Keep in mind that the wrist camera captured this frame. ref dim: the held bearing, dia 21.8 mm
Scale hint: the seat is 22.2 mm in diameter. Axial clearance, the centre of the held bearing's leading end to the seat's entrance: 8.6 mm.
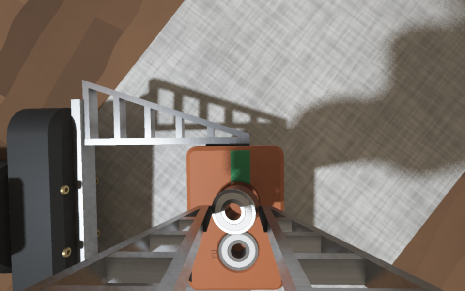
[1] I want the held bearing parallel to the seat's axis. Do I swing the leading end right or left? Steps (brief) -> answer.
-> Leading end at (238, 206)
10 mm back along its center line: (232, 212)
If it were straight, that would be at (238, 212)
The difference has a component of 5.4 px left
At about 2.15 px/mm, that's 5.4 / 2.15 = 2.5 mm
Its rear end leans asin(2.5 / 10) = 14° that way, so its leading end points right
Answer: left

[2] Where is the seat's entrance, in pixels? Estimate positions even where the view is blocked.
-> (238, 202)

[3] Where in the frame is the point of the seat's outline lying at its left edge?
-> (217, 202)

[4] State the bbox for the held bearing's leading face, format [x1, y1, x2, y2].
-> [217, 185, 259, 228]

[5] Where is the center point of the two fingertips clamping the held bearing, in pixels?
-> (235, 209)

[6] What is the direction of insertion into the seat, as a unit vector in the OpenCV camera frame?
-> [0.01, -0.03, 1.00]

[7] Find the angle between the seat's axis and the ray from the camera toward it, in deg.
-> 14

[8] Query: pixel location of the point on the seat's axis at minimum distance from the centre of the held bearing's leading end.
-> (238, 206)

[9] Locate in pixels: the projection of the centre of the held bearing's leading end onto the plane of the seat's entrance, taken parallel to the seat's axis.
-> (237, 202)

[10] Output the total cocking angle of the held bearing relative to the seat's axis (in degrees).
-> 15
